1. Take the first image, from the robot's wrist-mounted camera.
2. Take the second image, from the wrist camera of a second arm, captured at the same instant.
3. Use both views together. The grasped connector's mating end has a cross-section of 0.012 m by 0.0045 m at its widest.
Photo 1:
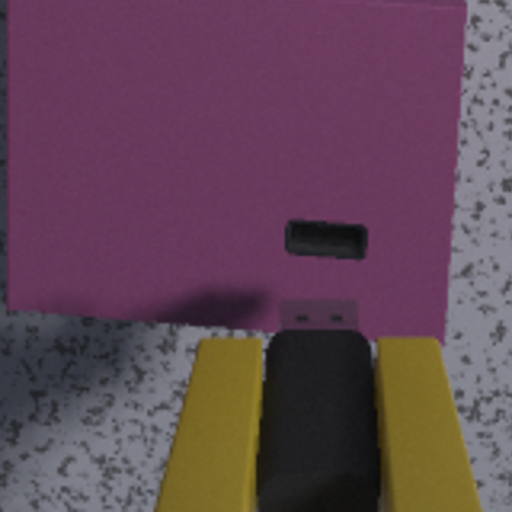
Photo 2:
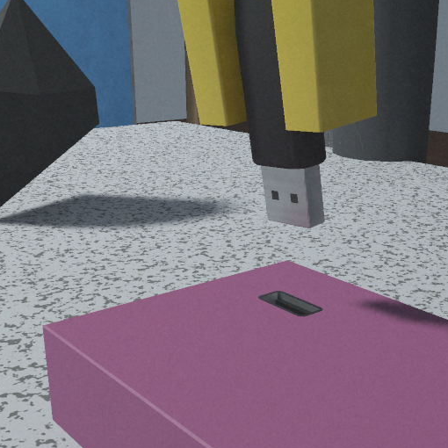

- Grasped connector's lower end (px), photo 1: (319, 312)
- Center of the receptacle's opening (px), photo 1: (326, 239)
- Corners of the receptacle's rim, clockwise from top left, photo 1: (289, 222), (364, 228), (362, 256), (288, 250)
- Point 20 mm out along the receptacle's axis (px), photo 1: (318, 317)
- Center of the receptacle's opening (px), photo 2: (289, 303)
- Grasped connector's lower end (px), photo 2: (295, 221)
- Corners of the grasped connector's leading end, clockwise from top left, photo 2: (267, 220), (283, 214), (325, 222), (309, 229)
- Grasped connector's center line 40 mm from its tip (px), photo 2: (271, 6)
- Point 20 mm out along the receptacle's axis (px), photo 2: (292, 208)
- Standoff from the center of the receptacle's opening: 17.2 mm
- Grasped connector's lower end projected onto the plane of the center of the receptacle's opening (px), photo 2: (293, 301)
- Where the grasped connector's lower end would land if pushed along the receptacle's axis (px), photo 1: (326, 245)
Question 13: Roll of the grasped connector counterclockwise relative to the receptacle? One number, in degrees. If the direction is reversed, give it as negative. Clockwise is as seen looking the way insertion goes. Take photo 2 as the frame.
2
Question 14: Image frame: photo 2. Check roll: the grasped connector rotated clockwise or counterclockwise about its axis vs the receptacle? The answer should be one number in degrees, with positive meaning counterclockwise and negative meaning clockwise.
2
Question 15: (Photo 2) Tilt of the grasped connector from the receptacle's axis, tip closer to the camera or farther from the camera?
Farther
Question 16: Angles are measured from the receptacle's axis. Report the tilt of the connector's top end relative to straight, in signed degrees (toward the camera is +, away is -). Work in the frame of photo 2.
+2°
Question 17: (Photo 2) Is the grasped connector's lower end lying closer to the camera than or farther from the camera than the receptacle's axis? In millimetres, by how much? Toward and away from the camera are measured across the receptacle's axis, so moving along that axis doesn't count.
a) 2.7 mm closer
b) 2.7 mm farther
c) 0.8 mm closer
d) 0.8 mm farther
d
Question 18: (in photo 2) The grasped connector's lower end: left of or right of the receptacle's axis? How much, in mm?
Right, 0.8 mm
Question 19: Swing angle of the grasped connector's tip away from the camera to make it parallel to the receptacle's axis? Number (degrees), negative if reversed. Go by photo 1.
-7
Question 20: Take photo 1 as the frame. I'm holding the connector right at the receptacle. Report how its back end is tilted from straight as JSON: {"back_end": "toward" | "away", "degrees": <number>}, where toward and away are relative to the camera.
{"back_end": "toward", "degrees": 7}
